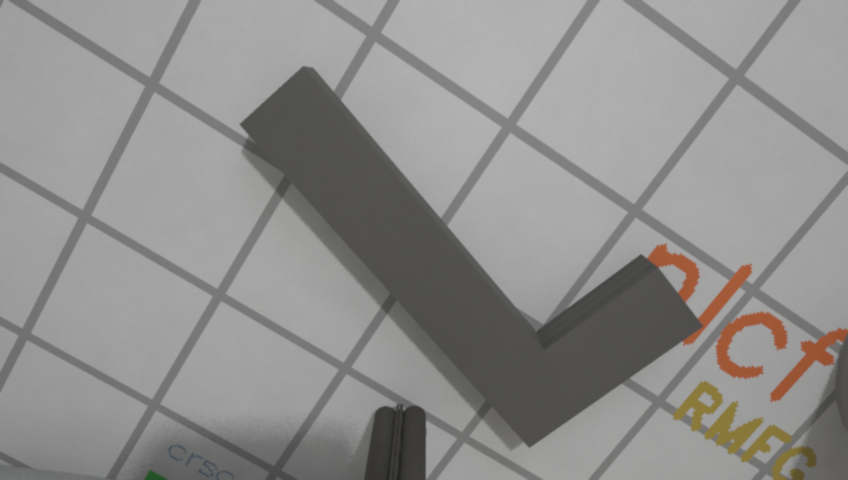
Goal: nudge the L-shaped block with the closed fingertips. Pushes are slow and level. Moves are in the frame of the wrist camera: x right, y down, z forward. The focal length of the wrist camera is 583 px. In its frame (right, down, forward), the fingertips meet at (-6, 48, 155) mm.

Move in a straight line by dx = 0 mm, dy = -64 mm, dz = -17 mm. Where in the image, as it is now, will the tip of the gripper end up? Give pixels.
(399, 171)

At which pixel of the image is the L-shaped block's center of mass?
(472, 281)

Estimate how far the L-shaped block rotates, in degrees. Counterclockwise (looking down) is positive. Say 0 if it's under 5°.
-23

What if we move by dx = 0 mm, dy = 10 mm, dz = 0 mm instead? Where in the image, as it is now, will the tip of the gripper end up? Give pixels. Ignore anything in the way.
(400, 459)

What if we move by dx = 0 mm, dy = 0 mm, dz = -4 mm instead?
(400, 425)
